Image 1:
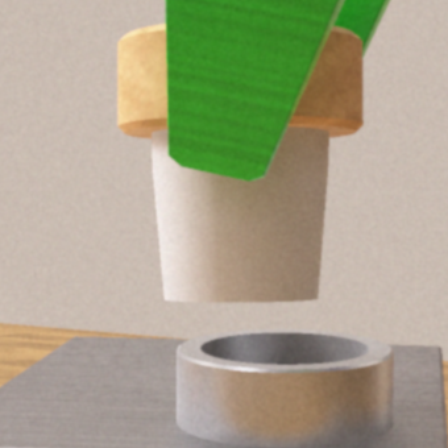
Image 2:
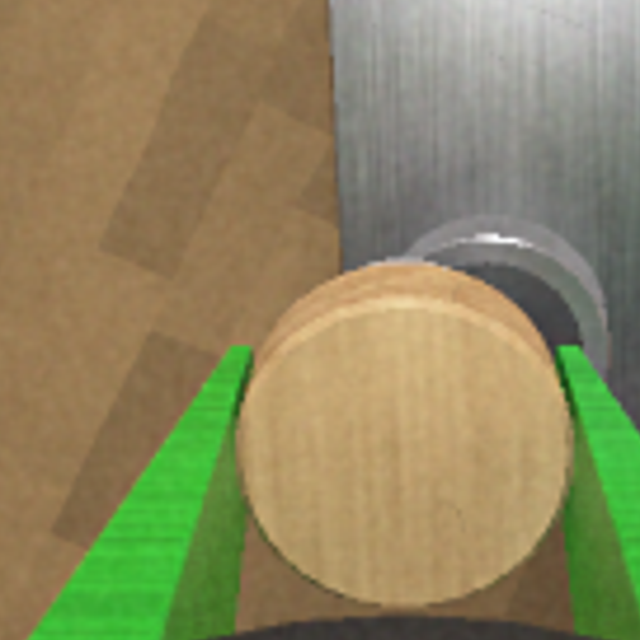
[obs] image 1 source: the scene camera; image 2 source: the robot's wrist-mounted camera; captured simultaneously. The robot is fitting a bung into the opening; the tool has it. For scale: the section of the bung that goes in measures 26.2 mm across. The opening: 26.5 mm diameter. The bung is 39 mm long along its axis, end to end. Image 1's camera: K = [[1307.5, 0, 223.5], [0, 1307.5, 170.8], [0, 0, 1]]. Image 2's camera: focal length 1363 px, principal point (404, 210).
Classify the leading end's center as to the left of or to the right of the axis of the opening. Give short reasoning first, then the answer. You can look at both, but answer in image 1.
Leading end at (241, 298), opening at (284, 347)
Gap along the axis ≈ 9.2 mm
Pushed straight in, it lands at (241, 360)
Its miss has a component of 43.1 px to the left
Scale that way ≈ 6.54 px/mm
Offset = 43.1 / 6.54 = 6.6 mm
Answer: Left

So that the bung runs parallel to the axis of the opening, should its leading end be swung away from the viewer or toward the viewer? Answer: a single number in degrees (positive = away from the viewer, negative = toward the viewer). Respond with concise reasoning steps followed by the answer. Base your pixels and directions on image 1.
If it were straight, the bung would be seen about 81° from end-on
It's seen about 87° from end-on
Its rear end leans 87 - 81 = 6° away from the viewer, so its leading end points toward the viewer
Answer: 6

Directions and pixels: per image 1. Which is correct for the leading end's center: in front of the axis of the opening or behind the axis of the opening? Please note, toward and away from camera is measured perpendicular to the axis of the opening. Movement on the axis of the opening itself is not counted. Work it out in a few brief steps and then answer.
Image 1: leading end at (241, 298), opening at (284, 347)
Image 2: leading end at (404, 339), opening at (488, 351)
Let g be the gap along the axis, d the offset away from image 1's camera, and s the offset to the right in image 1
s ≈ -6.6 mm
In image 1 it looks 7.2 mm out along the axis: 0.98 g + 0.19 d = 7.2
In image 2 it looks -11.4 mm across the axis (right is positive): 0.97 d + 0.25 s = -11.4
Solving: g = 9.3 mm, d = -10.1 mm
Answer: In front
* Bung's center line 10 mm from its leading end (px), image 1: (241, 231)
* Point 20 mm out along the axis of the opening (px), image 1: (284, 220)
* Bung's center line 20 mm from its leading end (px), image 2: (404, 394)
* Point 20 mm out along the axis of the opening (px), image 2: (481, 408)
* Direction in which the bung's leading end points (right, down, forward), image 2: [0.00, -0.24, 0.97]
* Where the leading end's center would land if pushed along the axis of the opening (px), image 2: (411, 315)
